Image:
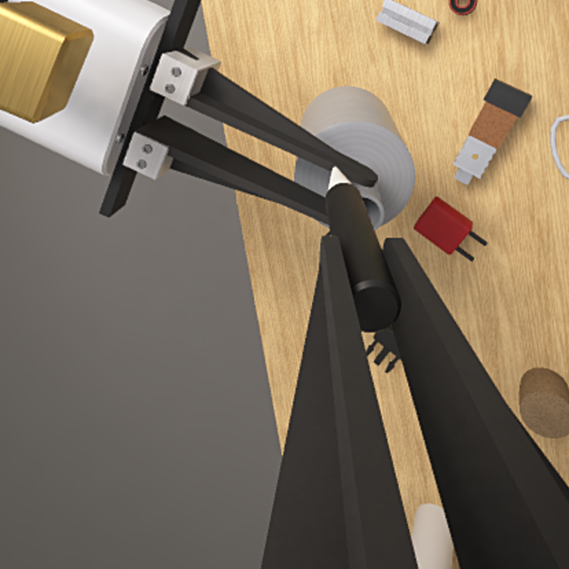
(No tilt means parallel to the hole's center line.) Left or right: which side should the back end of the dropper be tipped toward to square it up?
Left
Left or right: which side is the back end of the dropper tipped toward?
Right
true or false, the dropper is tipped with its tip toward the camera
false
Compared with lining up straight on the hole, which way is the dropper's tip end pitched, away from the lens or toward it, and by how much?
Away from the lens, 5°
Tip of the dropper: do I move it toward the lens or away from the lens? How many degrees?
Toward the lens, 5°
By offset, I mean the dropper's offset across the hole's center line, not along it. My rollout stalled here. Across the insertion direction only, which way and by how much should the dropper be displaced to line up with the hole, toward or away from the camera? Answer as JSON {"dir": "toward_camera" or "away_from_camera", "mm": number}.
{"dir": "away_from_camera", "mm": 24.0}
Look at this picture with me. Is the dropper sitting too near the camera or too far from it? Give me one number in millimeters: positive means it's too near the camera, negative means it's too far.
+24.0 mm
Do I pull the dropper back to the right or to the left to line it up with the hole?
right
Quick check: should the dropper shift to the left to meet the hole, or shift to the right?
It should shift to the right.
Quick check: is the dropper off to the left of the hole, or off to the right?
It's off to the left.
